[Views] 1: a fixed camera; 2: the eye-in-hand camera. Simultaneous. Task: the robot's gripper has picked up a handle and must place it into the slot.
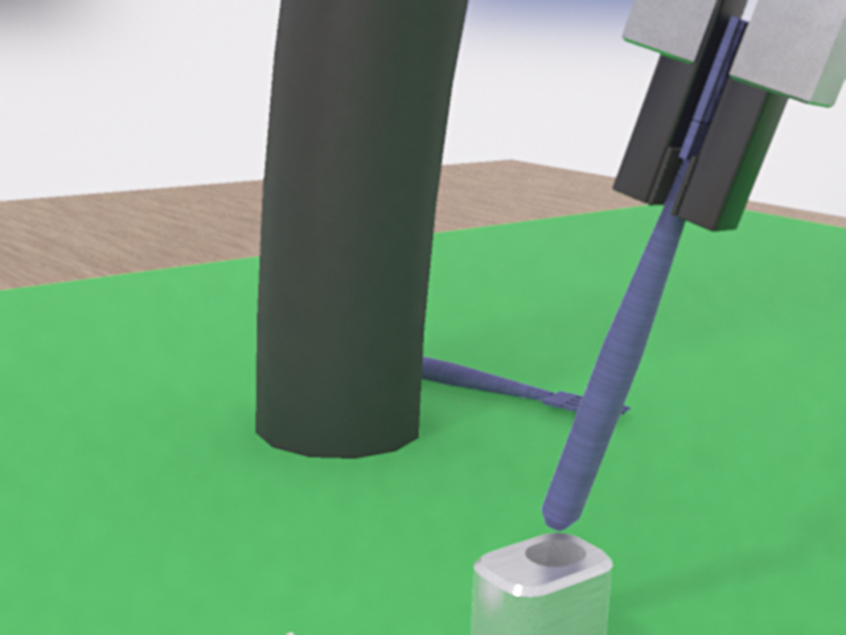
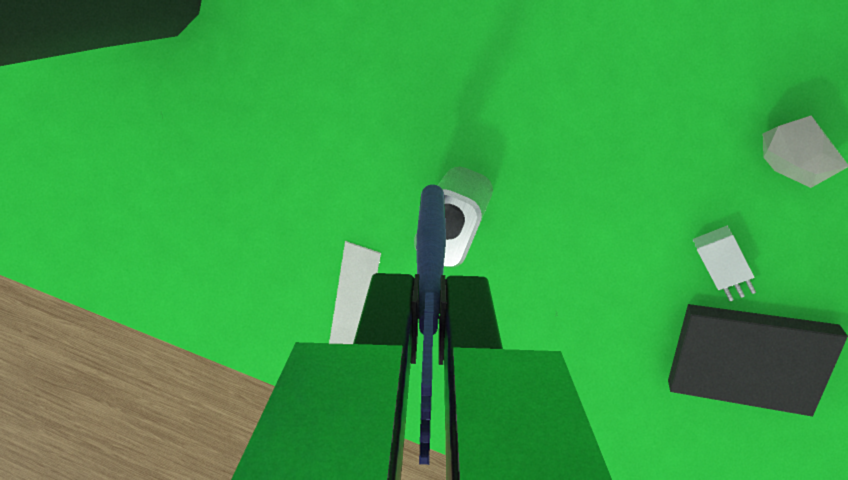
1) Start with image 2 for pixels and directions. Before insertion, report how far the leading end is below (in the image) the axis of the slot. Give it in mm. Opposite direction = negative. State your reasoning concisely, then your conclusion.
Leading end at (432, 197), slot at (447, 221)
Gap along the axis ≈ 2.4 mm
Pushed straight in, it lands at (433, 195)
Its miss has a component of 24.9 px toward the top of the picture
Scale that way ≈ 1.96 px/mm
Offset = 24.9 / 1.96 = 12.7 mm
Final answer: -12.7

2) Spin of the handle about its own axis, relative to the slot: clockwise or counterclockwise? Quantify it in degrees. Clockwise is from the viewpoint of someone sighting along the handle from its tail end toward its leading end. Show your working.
Across its leading end, its midline runs from (425, 197) to (439, 197)
Matched to the slot, that would run from (426, 195) to (439, 199)
So it's rolled about 17° counterclockwise
Final answer: 17° counterclockwise

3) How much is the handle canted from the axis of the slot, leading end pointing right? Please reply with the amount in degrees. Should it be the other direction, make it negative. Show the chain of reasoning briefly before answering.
Leading end at (432, 197)
50 mm back along its center line: (431, 234)
If it were straight, that would be at (399, 244)
The difference has a component of 31.1 px right
At about 2.56 px/mm, that's 31.1 / 2.56 = 12.1 mm
Its tail end leans asin(12.1 / 50) = 14° that way, so its leading end points left
Final answer: -14

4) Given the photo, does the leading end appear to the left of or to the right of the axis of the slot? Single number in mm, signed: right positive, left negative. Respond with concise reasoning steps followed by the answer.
Leading end at (432, 197), slot at (447, 221)
Gap along the axis ≈ 2.4 mm
Pushed straight in, it lands at (433, 195)
Its miss has a component of 14.6 px left
Scale that way ≈ 2.08 px/mm
Offset = 14.6 / 2.08 = 7.0 mm
Final answer: -7.0

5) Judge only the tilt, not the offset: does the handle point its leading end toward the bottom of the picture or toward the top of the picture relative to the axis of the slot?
down

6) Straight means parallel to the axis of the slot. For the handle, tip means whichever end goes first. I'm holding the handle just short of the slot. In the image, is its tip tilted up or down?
Down

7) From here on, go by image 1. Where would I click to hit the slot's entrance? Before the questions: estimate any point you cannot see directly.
(555, 553)

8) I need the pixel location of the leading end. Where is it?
(556, 524)

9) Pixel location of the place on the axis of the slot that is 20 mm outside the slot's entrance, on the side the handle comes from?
(560, 490)

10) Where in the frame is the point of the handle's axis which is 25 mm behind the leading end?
(583, 452)

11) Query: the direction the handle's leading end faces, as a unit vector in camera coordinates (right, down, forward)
[-0.29, 0.91, 0.31]

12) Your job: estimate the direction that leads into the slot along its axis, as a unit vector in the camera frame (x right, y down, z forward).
[-0.04, 0.96, 0.26]

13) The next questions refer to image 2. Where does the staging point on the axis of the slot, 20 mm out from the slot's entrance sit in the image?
(437, 240)

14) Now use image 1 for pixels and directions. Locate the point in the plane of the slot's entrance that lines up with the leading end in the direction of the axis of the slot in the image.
(556, 531)
